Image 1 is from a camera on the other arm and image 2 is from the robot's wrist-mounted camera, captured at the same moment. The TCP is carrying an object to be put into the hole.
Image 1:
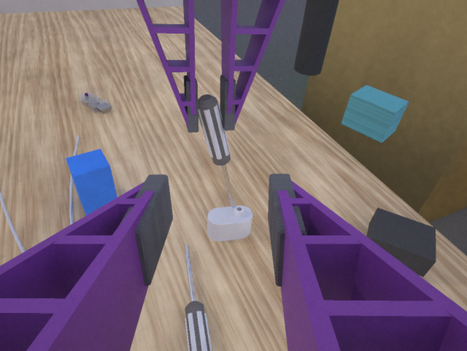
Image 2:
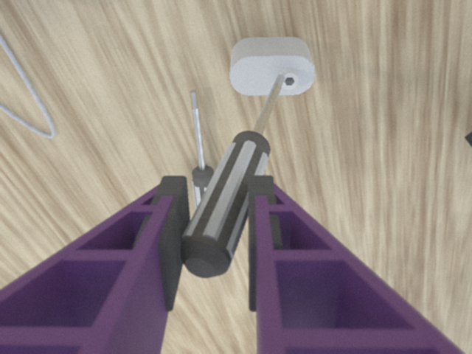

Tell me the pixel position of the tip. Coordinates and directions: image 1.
[234, 206]
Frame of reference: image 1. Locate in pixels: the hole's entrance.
[239, 209]
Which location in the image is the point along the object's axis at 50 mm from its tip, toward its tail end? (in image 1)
[223, 166]
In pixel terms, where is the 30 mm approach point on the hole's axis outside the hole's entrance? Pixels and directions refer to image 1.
[242, 184]
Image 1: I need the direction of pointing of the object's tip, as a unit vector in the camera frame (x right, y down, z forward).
[0.17, 0.71, 0.68]
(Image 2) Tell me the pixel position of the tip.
[280, 77]
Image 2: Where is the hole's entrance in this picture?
[289, 81]
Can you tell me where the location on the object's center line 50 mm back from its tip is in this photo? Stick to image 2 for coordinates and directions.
[255, 136]
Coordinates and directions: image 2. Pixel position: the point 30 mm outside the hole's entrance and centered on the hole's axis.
[295, 115]
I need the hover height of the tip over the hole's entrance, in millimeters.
1 mm
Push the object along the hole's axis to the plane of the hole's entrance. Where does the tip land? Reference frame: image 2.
[280, 76]
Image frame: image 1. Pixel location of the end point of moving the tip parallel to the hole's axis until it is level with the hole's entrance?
[234, 207]
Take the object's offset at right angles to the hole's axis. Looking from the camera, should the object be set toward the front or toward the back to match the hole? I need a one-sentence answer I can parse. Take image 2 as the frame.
It should be set toward the back.
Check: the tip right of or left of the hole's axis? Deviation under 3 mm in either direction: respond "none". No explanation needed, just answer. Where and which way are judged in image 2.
left
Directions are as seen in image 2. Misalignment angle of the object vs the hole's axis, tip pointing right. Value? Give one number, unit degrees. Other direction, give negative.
14
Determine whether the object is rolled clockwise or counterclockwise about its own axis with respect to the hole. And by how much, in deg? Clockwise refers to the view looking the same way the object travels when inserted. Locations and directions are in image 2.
Unclear from this view: probably between 2° clockwise and 27° counterclockwise. A closer look or another angle would help.
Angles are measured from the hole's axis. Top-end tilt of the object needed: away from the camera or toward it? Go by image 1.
The top end needs tilting 4° away from the camera.
